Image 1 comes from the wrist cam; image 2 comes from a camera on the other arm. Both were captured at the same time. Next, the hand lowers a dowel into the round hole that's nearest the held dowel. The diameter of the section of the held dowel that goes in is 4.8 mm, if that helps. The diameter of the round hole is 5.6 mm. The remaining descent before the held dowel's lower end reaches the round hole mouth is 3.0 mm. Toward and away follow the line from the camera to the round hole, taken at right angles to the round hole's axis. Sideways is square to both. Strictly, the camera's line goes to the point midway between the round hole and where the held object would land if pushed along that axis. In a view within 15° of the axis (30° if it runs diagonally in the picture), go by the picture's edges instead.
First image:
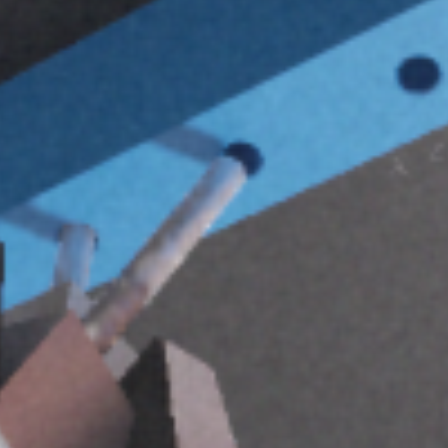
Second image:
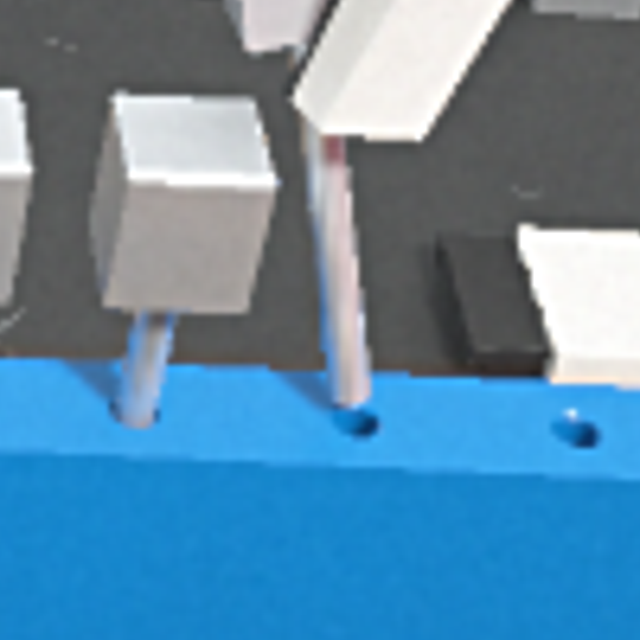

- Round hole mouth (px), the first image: (240, 160)
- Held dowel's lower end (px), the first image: (228, 172)
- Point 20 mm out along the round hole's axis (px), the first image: (234, 257)
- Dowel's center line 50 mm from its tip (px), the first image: (42, 397)
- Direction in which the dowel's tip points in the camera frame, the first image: [0.48, -0.52, 0.71]
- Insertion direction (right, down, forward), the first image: [0.14, -0.64, 0.76]
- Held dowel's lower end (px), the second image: (350, 395)
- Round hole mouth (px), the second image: (356, 420)
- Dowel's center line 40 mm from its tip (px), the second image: (316, 79)
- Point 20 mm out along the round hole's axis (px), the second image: (394, 288)
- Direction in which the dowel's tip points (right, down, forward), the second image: [0.21, 0.88, 0.43]
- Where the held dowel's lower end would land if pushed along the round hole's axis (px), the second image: (345, 415)
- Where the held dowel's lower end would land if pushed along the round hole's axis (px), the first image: (229, 159)
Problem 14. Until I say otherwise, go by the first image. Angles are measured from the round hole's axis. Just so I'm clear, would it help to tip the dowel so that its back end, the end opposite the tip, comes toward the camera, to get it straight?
No
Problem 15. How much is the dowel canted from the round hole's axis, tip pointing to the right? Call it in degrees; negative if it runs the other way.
21
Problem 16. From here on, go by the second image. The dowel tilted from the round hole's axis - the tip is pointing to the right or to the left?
Right
